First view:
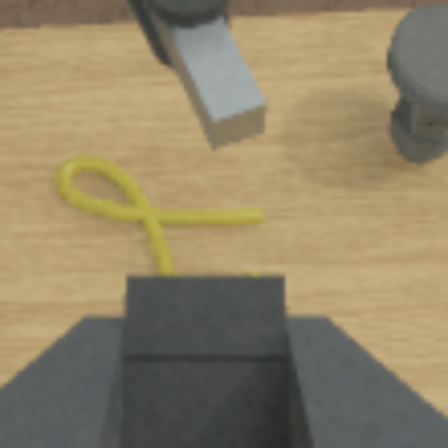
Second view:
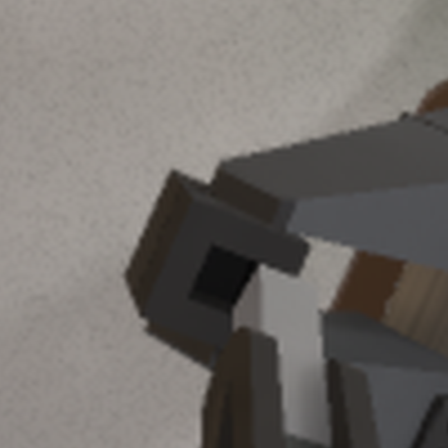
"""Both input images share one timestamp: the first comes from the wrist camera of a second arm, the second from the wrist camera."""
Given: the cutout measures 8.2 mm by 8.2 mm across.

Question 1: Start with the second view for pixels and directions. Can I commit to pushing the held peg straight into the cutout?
No. Tilt the held peg's tail end 9° to the right and 20° toward the top of the picture, pivoting on its tip. Move the held peg 2 mm to the left and 4 mm toward the bottom of the picture. Then guide it straight in.
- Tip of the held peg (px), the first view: (239, 127)
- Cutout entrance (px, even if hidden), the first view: (205, 304)
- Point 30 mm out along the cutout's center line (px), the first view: (205, 93)
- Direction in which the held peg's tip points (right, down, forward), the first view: [0.37, 0.77, -0.52]
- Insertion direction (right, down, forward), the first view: [0.00, 0.83, -0.56]
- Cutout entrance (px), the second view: (226, 282)
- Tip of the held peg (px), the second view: (274, 298)
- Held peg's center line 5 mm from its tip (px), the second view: (275, 322)
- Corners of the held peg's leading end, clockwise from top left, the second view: (260, 264), (316, 285), (288, 331), (232, 310)
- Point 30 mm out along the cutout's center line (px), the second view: (269, 344)
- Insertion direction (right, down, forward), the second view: [-0.14, 0.00, 0.99]
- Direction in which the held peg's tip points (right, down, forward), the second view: [0.01, -0.34, 0.94]
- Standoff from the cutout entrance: 25 mm
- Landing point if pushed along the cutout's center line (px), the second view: (238, 251)
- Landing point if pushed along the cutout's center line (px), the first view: (242, 305)
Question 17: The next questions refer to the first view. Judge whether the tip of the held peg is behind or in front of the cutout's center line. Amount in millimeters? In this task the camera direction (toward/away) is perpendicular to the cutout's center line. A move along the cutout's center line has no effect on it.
0 mm
